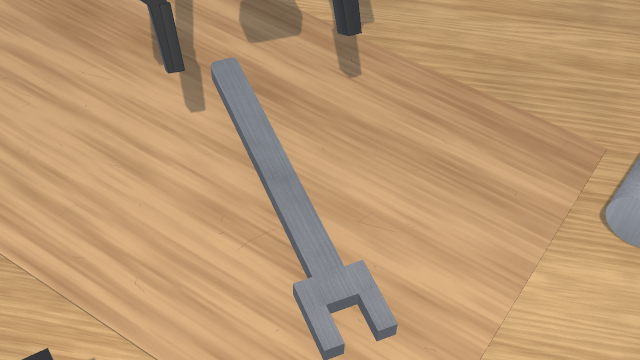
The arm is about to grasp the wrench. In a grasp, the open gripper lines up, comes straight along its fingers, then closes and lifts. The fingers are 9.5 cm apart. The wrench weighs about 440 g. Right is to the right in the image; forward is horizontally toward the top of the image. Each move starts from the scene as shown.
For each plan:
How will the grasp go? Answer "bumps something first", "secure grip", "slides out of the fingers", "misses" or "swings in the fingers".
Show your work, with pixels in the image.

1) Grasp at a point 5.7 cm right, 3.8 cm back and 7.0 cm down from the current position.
Open fingertips: [285, 201] and [431, 164]
Their height above the table: 0.6 cm
Way in: a finger hits the wrench at [269, 180].
Answer: bumps something first

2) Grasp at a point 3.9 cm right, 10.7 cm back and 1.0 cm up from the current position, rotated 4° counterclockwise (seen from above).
Open fingertips: [241, 215] and [422, 159]
Their height above the table: 8.6 cm
Way in: clear.
Between the pads: nothing. They close 8.5 cm short of it.
Answer: misses
